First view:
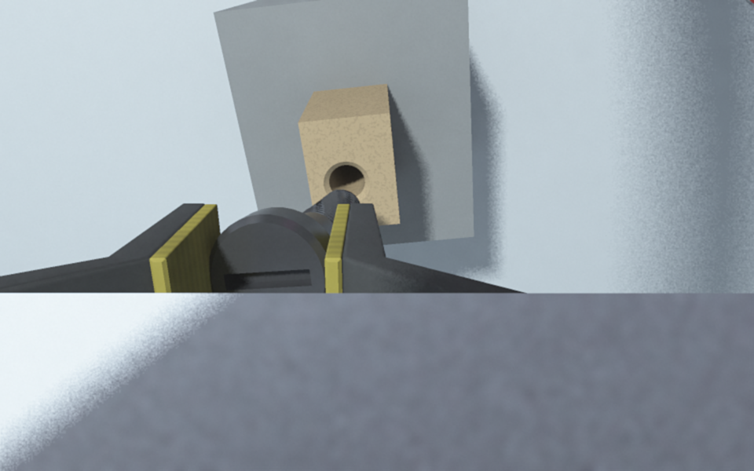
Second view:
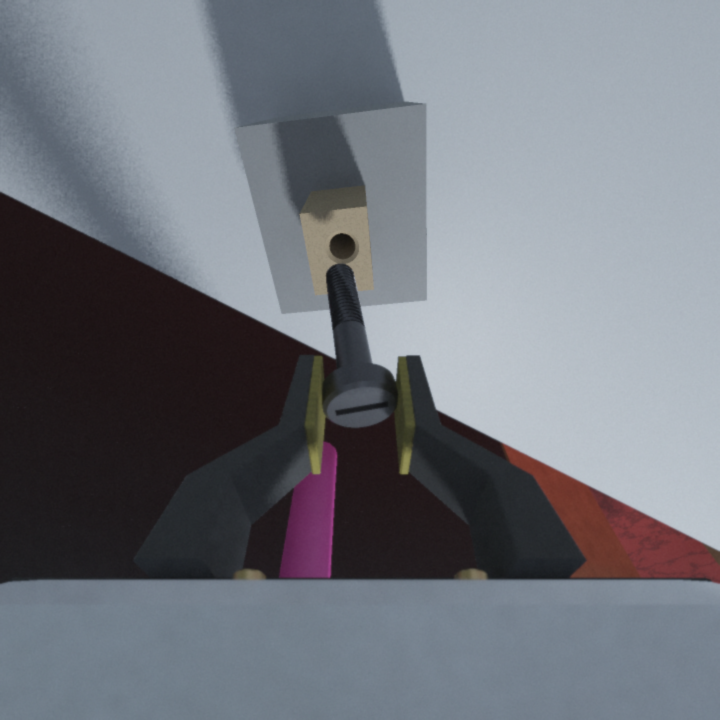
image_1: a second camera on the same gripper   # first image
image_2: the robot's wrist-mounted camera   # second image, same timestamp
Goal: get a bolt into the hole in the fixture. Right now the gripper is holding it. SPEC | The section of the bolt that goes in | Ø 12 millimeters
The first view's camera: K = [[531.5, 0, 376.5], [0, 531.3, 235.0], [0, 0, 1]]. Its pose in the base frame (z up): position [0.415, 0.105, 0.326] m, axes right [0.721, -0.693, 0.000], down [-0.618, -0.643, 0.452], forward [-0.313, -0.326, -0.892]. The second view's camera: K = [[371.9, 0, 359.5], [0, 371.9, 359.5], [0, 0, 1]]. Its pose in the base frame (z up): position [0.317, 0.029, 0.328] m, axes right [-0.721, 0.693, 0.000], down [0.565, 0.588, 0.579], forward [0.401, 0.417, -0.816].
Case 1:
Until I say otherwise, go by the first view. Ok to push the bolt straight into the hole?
Not yet. Tilt the bolt's rear end 9.6° right and 11.8° farther from the camera, pivoting on its tip. Shift the bolt 2.4 mm farther from the camera. Then slide it straight in.
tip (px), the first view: (342, 208)
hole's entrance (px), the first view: (346, 183)
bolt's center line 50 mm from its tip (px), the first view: (293, 254)
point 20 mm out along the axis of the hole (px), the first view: (343, 207)
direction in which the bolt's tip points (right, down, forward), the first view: [0.13, -0.24, 0.96]
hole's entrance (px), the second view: (342, 247)
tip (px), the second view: (339, 274)
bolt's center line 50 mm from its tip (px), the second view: (355, 367)
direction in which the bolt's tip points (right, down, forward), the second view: [-0.13, -0.74, 0.66]
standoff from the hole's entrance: 26.3 mm
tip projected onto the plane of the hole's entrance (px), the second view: (342, 252)
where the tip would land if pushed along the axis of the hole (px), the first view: (346, 177)
